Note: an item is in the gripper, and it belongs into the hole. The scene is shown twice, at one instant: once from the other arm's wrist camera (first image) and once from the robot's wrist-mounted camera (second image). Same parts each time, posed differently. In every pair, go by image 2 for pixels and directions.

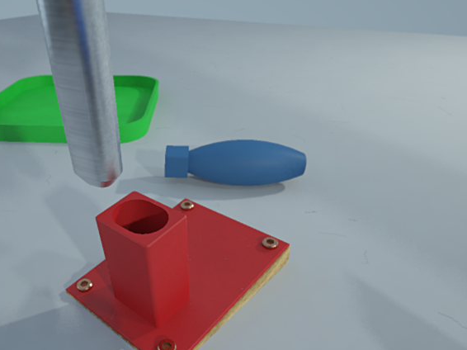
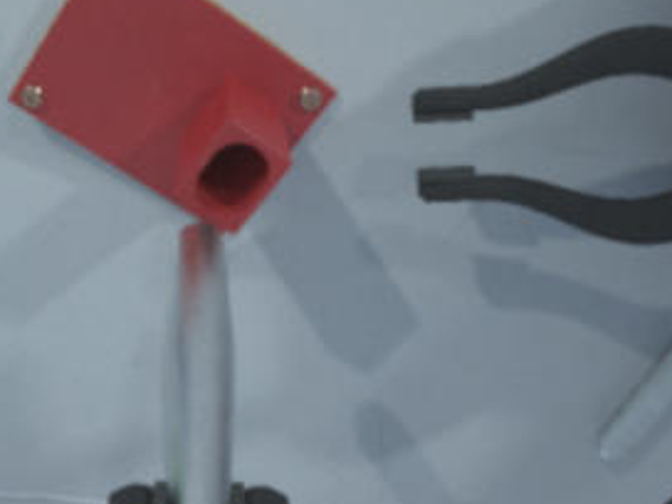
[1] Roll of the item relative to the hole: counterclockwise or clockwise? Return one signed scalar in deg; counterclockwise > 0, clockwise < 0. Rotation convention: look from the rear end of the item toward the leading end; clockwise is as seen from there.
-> 16
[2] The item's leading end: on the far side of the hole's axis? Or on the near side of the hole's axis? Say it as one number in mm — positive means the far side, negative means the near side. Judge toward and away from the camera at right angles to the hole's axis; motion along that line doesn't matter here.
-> 13
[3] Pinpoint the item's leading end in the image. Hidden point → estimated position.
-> x=195, y=247
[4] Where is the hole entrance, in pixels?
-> x=232, y=179
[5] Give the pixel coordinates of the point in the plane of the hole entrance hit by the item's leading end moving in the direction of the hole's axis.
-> x=196, y=231
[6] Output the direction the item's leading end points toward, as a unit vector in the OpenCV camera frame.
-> [-0.02, -0.45, 0.89]

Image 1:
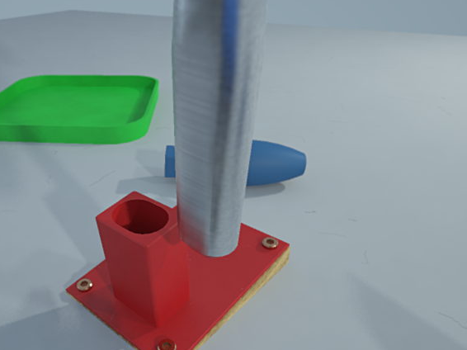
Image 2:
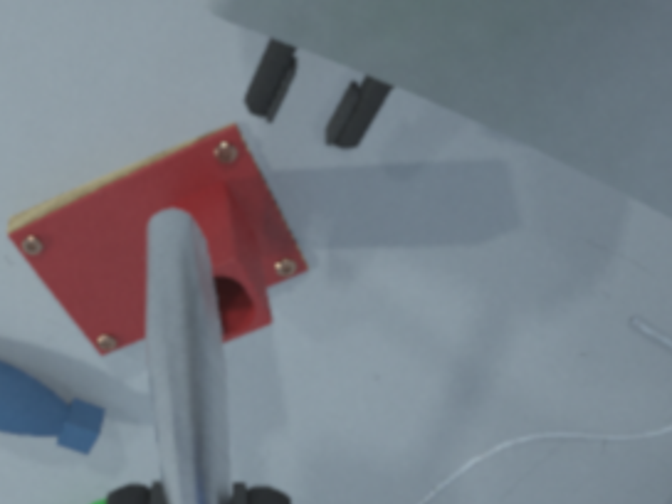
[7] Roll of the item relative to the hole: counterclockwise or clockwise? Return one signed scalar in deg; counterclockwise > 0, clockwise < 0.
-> 0
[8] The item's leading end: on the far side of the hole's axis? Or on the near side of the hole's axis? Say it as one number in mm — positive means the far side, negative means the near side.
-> -23
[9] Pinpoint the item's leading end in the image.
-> x=176, y=232
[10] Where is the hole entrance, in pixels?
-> x=223, y=306
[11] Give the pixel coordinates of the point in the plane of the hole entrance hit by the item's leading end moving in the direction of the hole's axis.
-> x=176, y=227
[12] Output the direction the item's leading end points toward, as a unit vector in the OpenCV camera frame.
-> [-0.07, -0.49, 0.87]

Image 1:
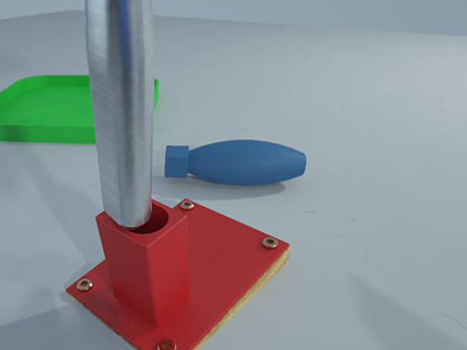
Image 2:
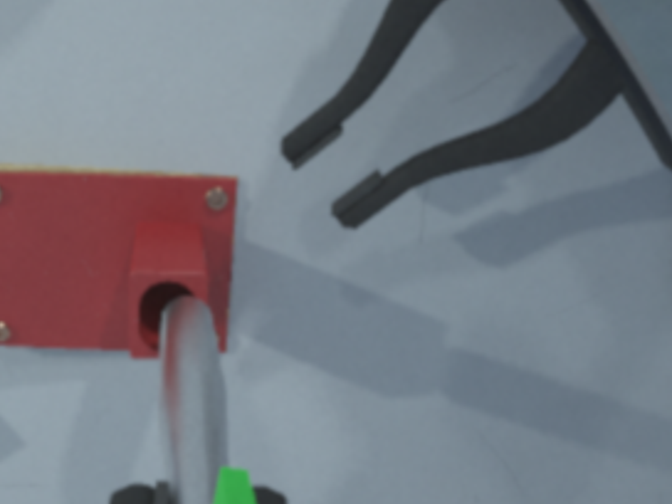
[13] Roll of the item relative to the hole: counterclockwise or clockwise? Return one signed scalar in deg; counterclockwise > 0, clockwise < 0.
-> -7
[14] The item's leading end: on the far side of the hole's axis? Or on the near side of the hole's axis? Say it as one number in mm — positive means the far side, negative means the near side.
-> 1
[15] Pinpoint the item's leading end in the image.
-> x=185, y=324
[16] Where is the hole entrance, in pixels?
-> x=167, y=317
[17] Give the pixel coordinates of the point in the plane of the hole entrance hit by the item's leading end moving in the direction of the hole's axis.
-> x=184, y=323
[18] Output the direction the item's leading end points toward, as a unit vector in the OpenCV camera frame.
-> [-0.05, -0.21, 0.98]

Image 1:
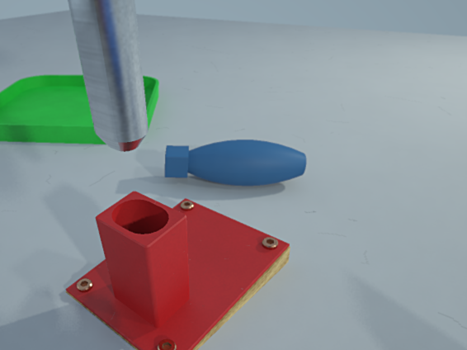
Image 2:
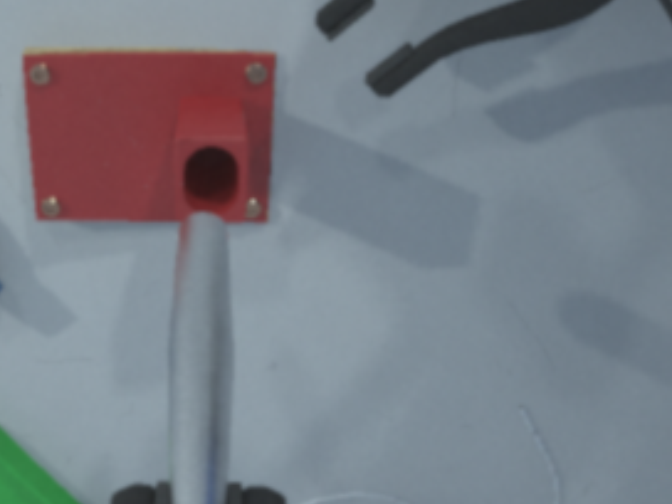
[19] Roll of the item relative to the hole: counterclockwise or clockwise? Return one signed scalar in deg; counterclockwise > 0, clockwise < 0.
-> 0
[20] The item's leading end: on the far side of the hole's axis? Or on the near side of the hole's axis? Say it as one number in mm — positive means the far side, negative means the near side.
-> 5
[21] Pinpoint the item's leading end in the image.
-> x=202, y=237
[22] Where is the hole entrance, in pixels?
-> x=211, y=181
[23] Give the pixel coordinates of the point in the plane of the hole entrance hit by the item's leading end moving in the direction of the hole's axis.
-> x=203, y=199
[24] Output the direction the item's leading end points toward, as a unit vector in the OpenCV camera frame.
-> [0.00, -0.48, 0.88]
